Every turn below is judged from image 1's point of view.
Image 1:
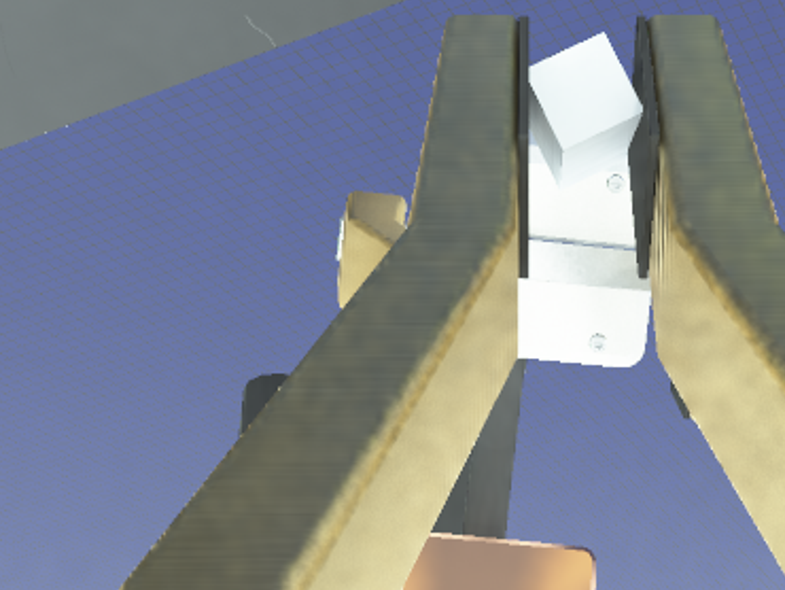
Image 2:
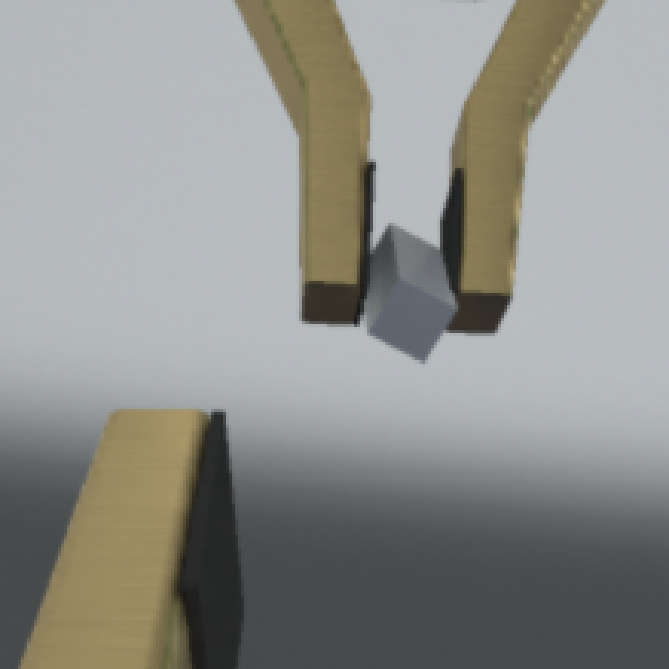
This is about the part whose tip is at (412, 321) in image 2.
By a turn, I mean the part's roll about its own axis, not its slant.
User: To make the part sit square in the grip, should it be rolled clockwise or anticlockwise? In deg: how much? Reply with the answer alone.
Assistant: clockwise, 25°
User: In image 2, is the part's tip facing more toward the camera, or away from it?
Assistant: toward
